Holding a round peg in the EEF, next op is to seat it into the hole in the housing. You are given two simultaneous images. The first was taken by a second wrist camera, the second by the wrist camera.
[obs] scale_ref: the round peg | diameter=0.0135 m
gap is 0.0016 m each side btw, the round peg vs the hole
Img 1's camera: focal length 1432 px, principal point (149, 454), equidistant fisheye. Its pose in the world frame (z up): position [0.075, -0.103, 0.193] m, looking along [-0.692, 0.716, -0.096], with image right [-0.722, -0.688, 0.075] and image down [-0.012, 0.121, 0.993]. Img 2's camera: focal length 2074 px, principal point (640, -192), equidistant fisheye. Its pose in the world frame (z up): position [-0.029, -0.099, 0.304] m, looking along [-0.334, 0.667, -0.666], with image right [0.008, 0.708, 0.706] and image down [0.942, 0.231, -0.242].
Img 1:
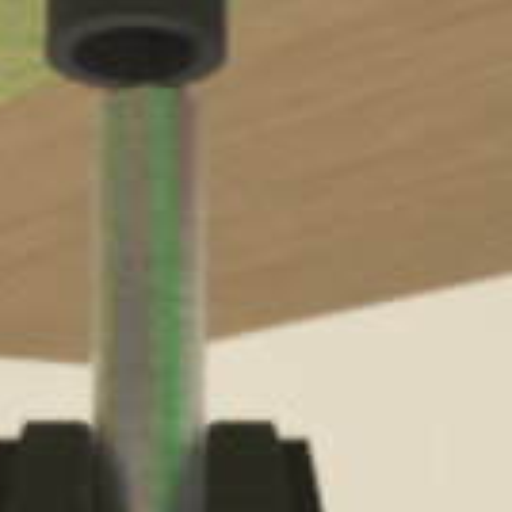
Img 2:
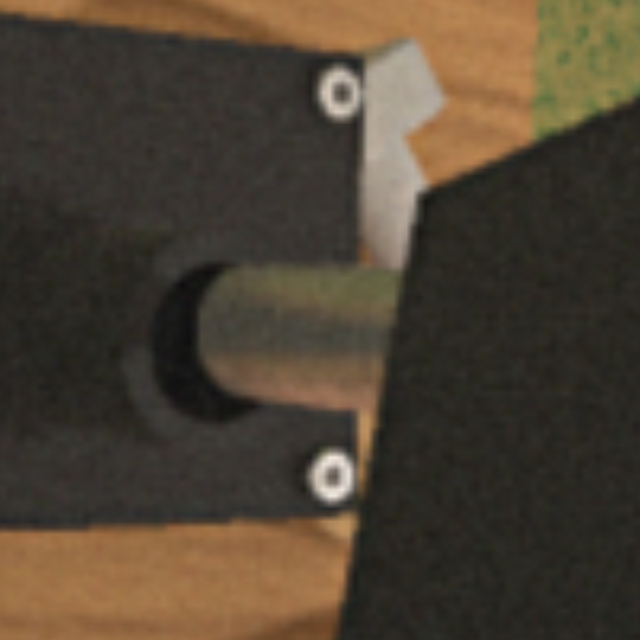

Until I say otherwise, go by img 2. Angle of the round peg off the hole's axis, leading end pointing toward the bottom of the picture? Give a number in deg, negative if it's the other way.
0
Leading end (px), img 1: (149, 95)
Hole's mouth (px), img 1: (136, 55)
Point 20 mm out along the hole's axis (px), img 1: (135, 202)
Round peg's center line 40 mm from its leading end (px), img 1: (149, 405)
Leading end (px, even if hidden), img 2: (244, 329)
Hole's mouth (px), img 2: (218, 343)
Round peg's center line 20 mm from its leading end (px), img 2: (366, 339)
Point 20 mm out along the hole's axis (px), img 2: (335, 354)
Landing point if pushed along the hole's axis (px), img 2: (214, 326)
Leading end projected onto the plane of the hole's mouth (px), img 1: (149, 57)
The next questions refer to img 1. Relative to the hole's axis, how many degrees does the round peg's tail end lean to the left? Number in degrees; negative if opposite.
0
